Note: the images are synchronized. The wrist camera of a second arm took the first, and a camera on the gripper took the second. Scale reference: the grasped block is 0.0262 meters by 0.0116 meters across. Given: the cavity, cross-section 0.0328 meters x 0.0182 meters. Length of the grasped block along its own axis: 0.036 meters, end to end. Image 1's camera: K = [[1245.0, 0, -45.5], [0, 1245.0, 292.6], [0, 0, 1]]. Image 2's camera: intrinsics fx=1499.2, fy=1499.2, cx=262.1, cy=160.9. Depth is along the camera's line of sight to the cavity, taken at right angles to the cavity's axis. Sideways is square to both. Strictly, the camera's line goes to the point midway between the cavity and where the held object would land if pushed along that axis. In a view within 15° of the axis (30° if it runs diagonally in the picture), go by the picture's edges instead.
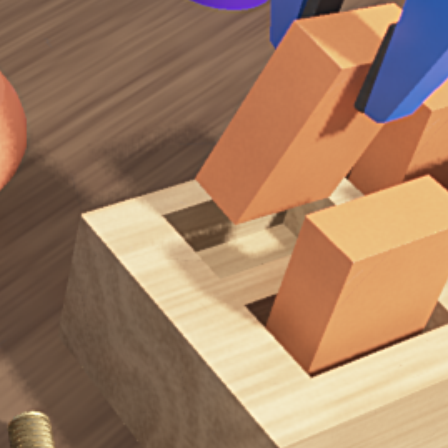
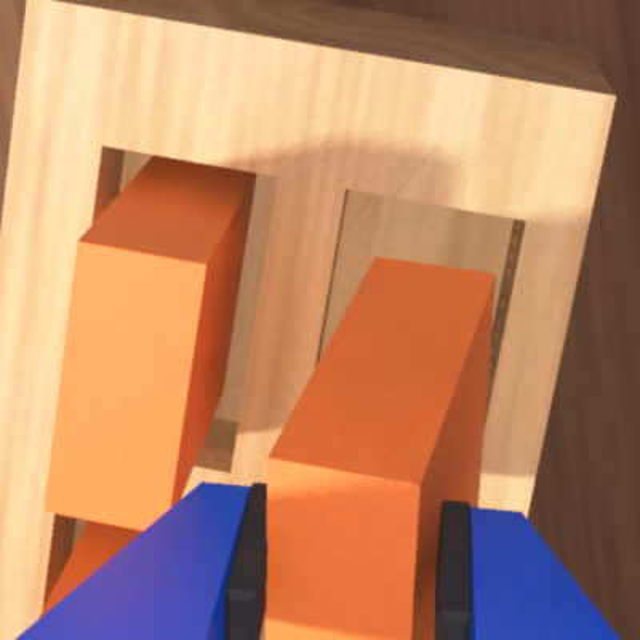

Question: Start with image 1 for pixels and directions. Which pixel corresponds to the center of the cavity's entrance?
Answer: [262, 222]

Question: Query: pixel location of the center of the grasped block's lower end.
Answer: [263, 188]

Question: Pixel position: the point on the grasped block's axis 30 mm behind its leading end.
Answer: [351, 60]

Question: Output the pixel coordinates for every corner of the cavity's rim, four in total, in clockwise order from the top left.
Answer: [161, 215], [300, 171], [362, 229], [220, 279]

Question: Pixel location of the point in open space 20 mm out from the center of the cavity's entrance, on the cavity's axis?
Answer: [291, 136]

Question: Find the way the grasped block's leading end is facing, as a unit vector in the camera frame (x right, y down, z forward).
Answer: [-0.31, 0.64, 0.71]

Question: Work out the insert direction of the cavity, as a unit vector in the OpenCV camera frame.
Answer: [-0.07, 0.70, 0.71]

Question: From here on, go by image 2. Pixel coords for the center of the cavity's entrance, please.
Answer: [407, 357]

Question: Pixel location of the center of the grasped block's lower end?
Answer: [427, 384]

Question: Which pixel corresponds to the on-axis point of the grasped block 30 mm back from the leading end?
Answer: [354, 571]

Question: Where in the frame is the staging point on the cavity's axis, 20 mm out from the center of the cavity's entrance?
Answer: [401, 435]

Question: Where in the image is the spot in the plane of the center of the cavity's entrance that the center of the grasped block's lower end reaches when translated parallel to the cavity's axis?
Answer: [428, 361]

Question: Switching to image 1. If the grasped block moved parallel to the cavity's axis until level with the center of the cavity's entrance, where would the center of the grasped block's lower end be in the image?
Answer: [255, 215]

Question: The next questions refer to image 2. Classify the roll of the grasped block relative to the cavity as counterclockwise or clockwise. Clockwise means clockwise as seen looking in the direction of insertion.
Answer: counterclockwise

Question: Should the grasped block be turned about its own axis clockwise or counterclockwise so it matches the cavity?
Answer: clockwise

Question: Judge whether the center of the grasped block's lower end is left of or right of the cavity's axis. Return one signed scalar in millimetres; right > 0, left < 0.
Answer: +2

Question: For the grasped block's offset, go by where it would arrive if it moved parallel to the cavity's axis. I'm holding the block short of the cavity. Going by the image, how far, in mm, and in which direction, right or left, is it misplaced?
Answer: 2 mm, right

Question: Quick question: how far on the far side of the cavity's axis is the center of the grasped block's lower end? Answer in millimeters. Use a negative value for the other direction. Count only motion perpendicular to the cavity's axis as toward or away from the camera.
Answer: 0

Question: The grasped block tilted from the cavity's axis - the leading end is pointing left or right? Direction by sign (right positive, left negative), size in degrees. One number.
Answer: +10

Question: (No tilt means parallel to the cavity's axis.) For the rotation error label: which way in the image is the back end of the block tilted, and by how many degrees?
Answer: Left, 10°

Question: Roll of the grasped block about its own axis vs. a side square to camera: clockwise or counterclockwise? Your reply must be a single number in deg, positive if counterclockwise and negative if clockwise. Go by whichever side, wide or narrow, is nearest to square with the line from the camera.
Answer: +15

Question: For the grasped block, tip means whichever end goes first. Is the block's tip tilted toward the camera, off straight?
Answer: Yes.

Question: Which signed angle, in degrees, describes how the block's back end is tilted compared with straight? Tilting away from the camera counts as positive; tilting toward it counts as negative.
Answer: +10°
